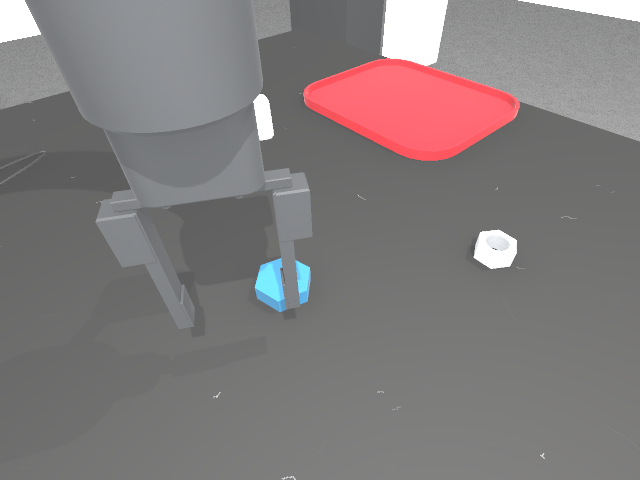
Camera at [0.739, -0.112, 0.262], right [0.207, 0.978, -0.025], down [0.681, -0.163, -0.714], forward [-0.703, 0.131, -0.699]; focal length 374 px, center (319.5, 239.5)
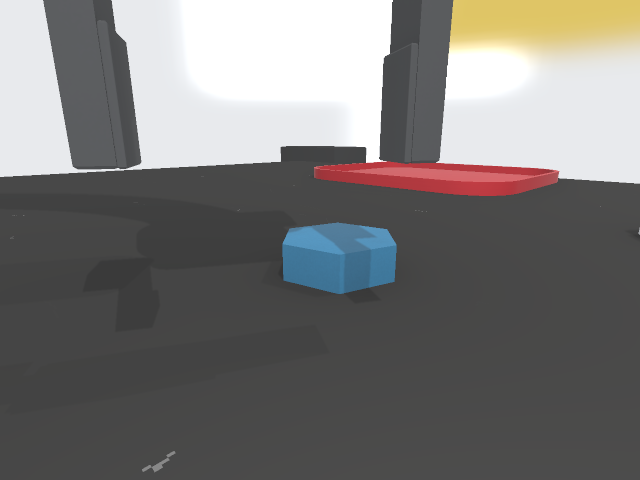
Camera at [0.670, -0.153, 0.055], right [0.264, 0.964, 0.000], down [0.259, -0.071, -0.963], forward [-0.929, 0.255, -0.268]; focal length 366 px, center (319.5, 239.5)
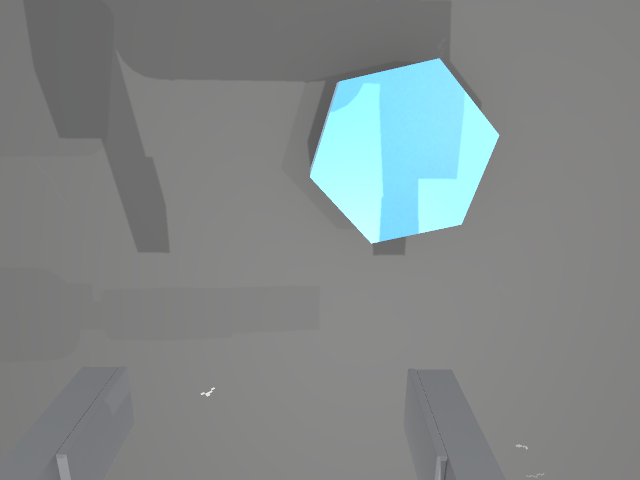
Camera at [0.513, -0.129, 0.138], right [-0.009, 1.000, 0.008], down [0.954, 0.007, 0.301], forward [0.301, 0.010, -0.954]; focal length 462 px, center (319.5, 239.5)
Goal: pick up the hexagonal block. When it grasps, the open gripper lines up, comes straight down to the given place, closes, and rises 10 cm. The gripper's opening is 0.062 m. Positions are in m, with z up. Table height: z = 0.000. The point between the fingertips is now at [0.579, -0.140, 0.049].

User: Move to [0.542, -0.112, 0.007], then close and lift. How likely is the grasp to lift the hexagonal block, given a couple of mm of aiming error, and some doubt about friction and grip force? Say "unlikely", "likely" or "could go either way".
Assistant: could go either way

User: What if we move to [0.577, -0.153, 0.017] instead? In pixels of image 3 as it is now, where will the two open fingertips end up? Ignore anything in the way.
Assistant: [126, 321] and [339, 323]

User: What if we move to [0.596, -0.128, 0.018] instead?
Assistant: [217, 379] and [421, 381]

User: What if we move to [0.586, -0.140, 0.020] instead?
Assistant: [170, 354] and [383, 356]
